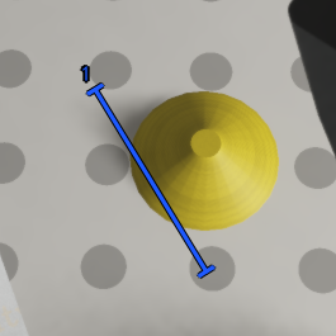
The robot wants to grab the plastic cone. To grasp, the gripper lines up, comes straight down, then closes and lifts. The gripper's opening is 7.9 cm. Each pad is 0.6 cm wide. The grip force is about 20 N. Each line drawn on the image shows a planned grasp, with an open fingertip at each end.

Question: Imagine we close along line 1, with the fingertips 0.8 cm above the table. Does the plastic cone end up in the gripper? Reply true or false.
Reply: false
